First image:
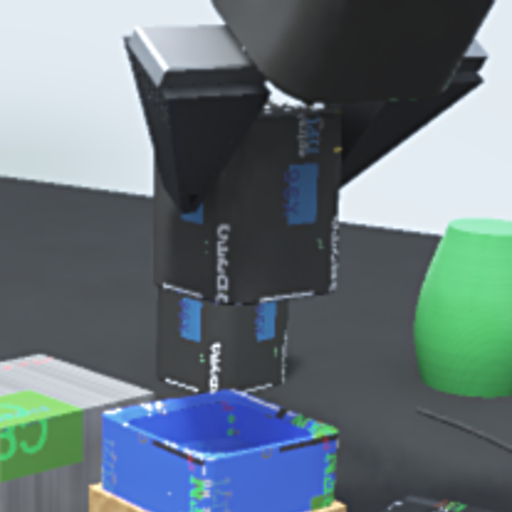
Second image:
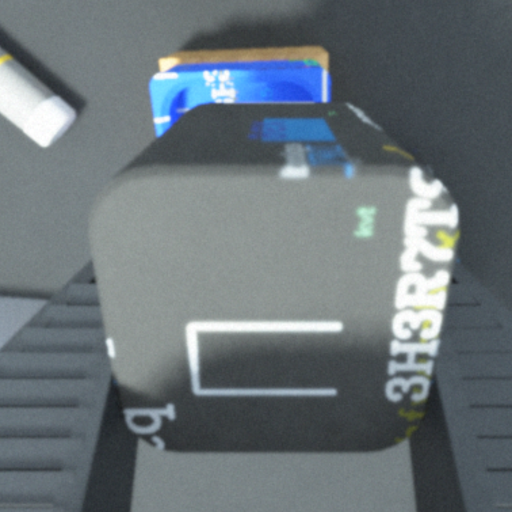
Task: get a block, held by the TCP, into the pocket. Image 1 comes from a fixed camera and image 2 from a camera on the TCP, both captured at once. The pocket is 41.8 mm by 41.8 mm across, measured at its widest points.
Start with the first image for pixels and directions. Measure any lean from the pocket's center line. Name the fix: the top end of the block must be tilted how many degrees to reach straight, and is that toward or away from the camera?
2 degrees toward the camera
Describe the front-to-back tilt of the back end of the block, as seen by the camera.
Leaning away from the camera
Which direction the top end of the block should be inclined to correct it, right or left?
It should be inclined to the right.
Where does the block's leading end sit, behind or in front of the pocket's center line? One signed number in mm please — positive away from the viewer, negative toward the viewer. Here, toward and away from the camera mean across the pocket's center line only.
7
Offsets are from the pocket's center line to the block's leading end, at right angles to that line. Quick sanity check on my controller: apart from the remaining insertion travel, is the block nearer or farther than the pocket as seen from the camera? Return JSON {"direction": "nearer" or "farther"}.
{"direction": "farther"}
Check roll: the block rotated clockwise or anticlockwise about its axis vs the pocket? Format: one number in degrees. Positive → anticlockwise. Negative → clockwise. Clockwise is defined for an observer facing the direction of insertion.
-2
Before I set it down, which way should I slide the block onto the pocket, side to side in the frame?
Left
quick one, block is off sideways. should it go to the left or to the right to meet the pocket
to the left
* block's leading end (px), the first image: (244, 287)
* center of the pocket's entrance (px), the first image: (220, 422)
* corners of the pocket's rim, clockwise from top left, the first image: (115, 414), (230, 393), (325, 430), (208, 455)
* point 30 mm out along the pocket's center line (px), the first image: (224, 317)
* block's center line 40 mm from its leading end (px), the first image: (246, 139)
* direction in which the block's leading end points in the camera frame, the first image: [-0.02, 0.94, 0.35]
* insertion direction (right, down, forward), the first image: [-0.05, 0.92, 0.39]
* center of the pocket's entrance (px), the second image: (244, 159)
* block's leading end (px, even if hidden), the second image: (273, 198)
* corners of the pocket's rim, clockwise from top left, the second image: (163, 87), (317, 81), (316, 221), (182, 226)
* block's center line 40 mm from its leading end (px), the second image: (273, 297)
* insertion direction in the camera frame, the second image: [0.00, -0.44, 0.90]
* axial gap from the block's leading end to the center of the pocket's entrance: 37 mm
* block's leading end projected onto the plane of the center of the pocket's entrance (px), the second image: (273, 149)
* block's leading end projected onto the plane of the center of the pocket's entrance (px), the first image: (238, 415)
